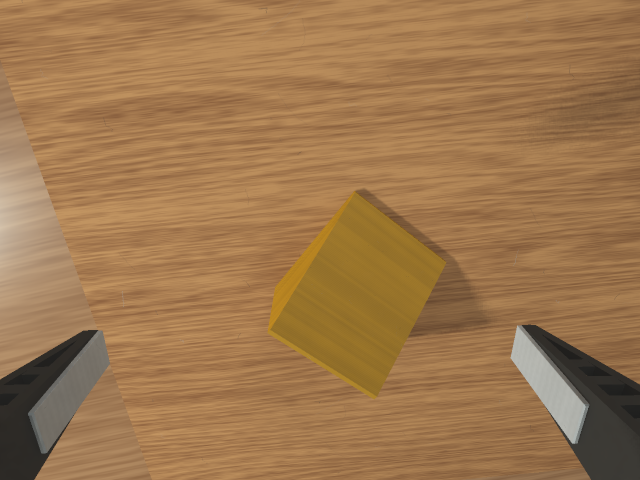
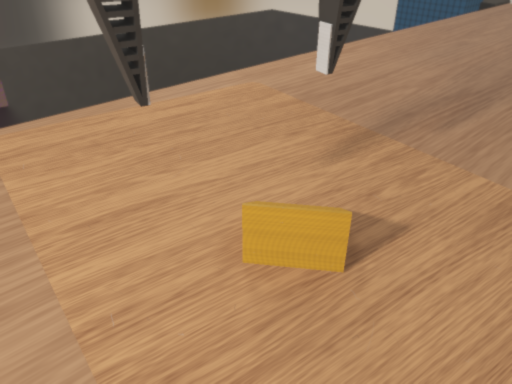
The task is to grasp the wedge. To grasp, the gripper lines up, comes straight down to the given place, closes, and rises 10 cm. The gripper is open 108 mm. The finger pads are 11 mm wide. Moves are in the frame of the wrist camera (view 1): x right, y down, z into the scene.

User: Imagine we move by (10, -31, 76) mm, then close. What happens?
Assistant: It slips out of the fingers as they lift.

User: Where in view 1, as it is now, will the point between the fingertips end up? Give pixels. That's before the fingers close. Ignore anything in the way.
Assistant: (336, 231)

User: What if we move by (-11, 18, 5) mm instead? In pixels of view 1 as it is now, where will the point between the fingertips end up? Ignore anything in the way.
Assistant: (272, 403)

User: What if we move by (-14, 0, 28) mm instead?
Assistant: (271, 322)

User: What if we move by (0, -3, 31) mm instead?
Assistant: (313, 311)

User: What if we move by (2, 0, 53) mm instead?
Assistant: (320, 310)
